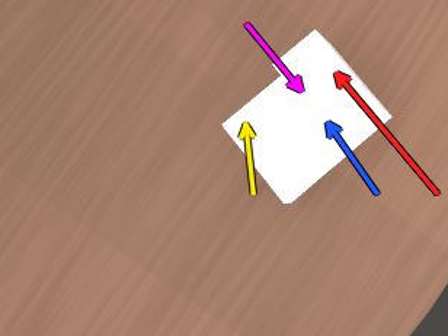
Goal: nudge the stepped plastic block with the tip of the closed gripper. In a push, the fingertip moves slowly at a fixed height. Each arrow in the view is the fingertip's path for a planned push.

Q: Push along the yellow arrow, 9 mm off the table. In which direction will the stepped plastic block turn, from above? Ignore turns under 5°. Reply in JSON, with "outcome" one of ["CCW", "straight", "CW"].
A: {"outcome": "CW"}
